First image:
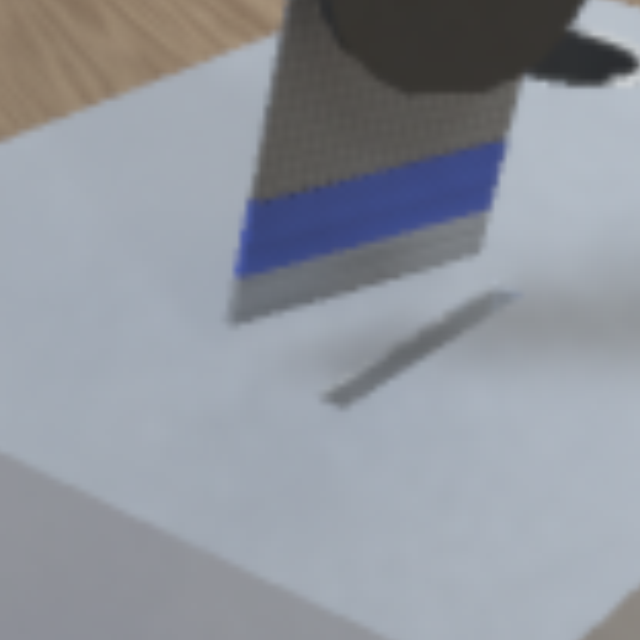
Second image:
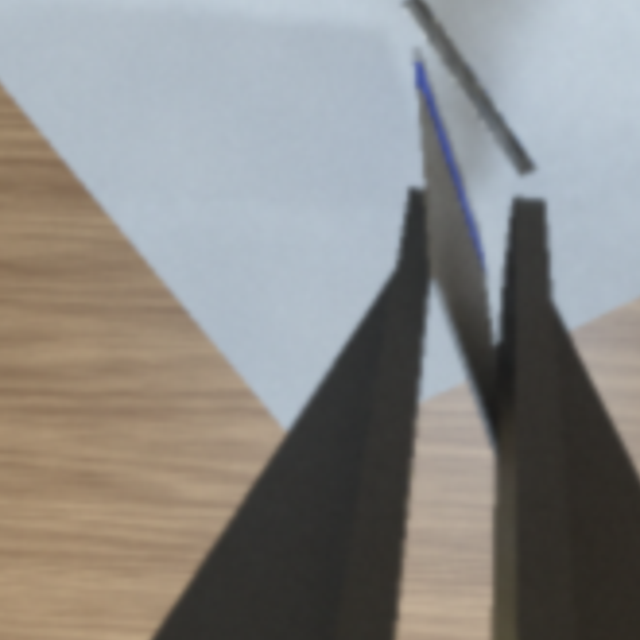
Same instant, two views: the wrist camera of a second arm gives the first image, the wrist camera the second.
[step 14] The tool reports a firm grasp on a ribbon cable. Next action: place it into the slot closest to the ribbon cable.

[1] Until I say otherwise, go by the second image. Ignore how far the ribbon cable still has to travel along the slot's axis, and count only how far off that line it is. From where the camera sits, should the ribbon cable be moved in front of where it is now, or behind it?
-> in front
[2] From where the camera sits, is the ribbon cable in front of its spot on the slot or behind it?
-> behind
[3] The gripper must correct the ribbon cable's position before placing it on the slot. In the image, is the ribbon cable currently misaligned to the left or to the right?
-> To the left
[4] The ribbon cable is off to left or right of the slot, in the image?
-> Left
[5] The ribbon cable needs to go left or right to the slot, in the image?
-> Right
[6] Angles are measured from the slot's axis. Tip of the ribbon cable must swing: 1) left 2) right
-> 2
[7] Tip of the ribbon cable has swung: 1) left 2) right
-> 1
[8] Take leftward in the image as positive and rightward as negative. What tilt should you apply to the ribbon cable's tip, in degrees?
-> -5°
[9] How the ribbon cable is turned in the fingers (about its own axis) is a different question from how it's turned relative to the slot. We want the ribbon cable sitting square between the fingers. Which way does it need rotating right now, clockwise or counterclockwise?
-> It needs rotating clockwise, by 21°.
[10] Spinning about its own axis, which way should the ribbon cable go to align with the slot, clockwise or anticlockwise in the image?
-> It should go anticlockwise.
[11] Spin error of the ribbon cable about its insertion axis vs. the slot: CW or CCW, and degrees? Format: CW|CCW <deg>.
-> CW 15
